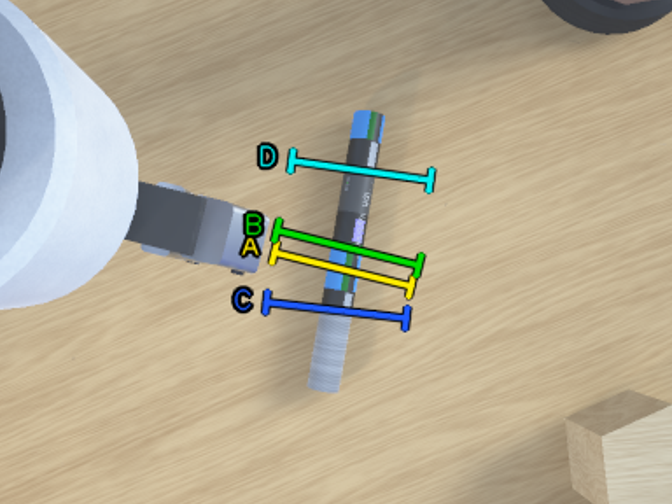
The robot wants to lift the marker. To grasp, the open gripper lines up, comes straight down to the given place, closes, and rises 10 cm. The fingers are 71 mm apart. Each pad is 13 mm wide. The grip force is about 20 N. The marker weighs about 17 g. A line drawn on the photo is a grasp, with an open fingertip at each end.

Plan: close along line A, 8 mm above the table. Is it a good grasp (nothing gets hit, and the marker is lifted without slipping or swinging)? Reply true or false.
true
